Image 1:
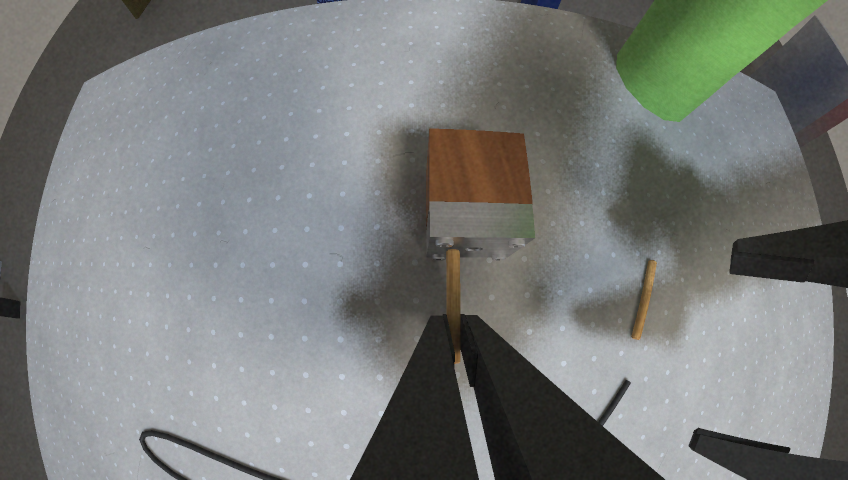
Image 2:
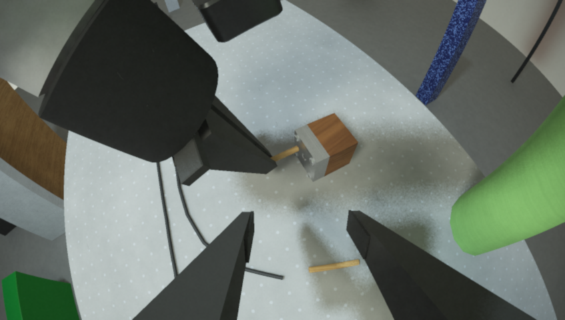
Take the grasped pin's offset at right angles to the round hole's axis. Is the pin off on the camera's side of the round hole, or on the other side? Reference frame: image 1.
the camera's side

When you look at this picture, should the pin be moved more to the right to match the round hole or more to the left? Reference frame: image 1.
right

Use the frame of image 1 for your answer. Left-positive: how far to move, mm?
-8 mm

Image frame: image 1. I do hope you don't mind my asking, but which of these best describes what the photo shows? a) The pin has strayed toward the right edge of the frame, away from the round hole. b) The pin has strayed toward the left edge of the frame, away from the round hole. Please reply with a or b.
b
